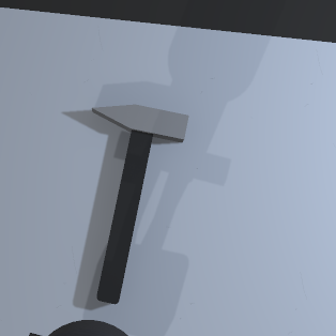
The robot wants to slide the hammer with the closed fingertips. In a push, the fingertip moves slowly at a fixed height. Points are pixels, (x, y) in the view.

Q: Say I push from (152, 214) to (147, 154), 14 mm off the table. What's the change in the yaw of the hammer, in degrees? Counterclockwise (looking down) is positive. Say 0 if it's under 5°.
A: -12
